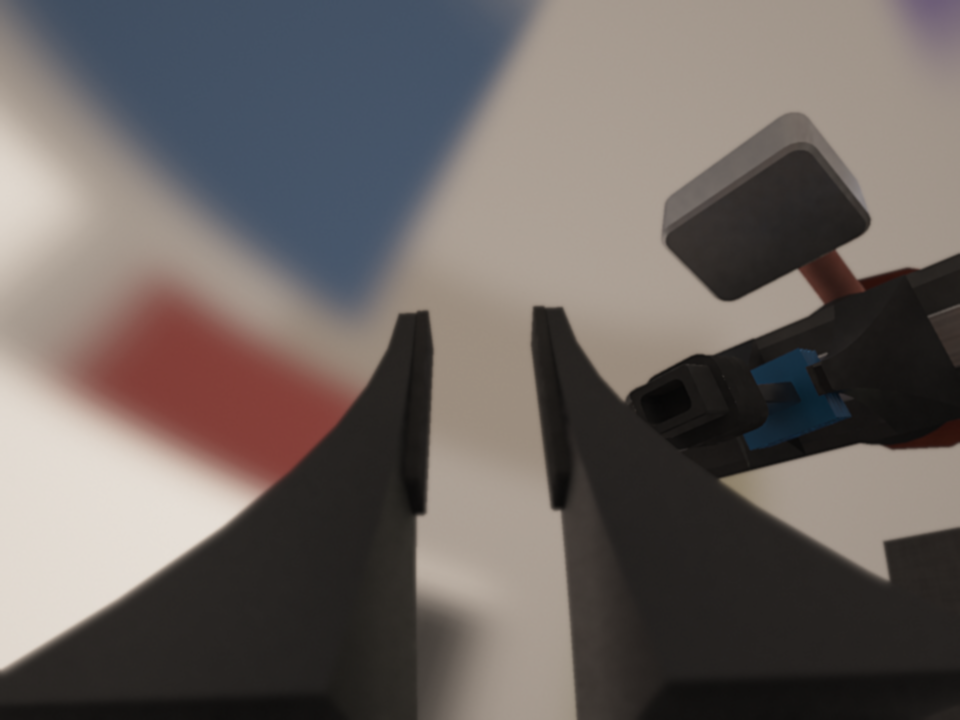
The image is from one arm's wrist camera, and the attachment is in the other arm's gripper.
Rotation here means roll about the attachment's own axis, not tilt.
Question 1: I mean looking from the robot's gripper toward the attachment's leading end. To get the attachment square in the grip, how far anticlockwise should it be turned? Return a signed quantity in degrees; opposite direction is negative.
5
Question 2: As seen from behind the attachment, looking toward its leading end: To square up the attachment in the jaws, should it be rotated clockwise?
no
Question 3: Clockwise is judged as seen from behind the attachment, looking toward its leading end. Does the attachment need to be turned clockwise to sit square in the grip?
no
